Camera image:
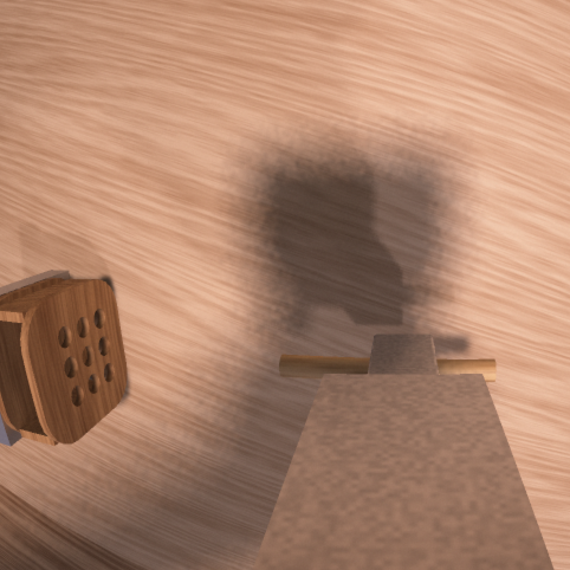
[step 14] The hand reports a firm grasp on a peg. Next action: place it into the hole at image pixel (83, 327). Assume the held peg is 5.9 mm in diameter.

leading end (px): (282, 365)
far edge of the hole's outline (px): (89, 328)
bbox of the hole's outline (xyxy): [76, 316, 89, 337]
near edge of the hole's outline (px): (76, 326)
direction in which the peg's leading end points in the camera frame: [-1.00, -0.01, 0.03]
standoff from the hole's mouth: 71 mm
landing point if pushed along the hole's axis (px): (68, 347)
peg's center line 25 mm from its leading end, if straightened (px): (378, 368)

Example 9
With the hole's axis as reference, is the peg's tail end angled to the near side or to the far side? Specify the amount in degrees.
1° to the near side

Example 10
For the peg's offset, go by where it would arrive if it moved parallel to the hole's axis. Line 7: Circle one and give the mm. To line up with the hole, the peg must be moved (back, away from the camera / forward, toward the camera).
Back, away from the camera, 7 mm

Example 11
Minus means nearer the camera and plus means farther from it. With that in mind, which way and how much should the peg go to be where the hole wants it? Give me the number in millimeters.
+7 mm
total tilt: 1°
